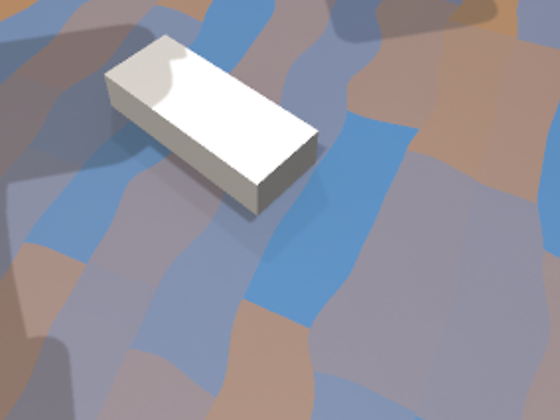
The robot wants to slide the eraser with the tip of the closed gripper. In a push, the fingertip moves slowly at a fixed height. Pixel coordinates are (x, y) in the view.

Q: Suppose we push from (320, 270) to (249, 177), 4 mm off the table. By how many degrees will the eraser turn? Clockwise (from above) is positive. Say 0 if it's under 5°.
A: 0
